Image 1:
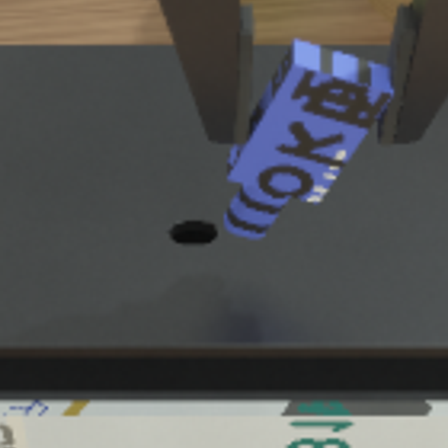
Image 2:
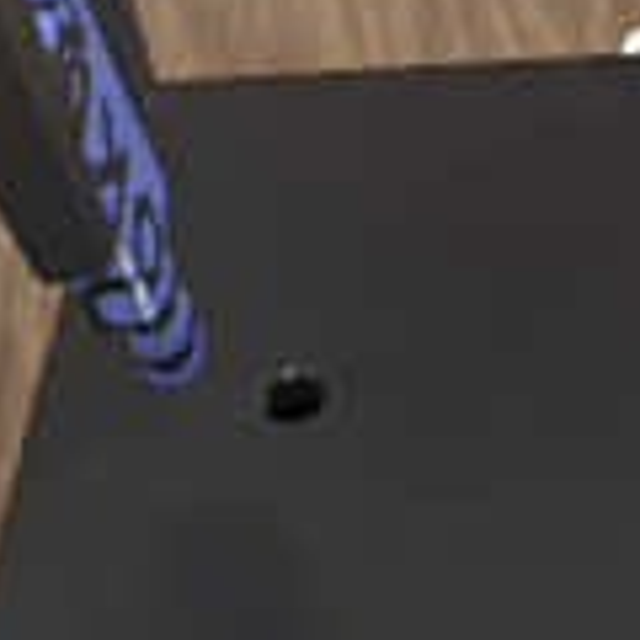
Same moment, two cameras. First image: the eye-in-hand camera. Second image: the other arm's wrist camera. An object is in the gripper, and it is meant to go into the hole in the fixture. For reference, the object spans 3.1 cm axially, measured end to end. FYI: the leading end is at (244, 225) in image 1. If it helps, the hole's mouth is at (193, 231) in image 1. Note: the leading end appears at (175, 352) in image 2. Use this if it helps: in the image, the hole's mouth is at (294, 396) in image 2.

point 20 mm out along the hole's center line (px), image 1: (192, 123)
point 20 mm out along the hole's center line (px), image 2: (258, 151)

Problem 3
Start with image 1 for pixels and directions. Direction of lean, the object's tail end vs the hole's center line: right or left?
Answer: right

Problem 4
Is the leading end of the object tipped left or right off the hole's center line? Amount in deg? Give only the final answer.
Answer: 19° left
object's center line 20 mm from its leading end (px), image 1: (304, 129)
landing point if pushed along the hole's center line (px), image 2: (193, 453)
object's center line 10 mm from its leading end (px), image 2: (131, 259)
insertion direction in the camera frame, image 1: [0.00, 0.67, 0.75]
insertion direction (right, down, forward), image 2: [0.07, 0.77, 0.64]
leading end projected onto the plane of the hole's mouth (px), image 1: (242, 268)

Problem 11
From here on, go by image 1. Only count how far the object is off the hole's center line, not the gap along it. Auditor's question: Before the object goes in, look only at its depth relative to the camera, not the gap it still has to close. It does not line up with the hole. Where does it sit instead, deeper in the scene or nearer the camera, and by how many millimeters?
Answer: Nearer the camera, 6.6 mm

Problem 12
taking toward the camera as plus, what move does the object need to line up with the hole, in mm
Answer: -6.6 mm

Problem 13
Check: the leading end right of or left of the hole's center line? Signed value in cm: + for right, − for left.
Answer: 0.67

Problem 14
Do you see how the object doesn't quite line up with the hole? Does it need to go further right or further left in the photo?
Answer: It needs to go further left.

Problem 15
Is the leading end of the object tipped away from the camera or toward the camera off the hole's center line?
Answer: away

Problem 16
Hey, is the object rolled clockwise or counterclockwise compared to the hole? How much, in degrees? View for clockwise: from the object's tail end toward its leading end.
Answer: 3° clockwise
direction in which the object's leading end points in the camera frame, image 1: [-0.32, 0.54, 0.78]

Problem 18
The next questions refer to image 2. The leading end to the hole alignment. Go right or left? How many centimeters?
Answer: 0.78 cm right

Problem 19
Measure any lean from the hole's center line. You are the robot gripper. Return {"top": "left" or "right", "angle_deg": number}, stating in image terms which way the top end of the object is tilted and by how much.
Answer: {"top": "left", "angle_deg": 10}
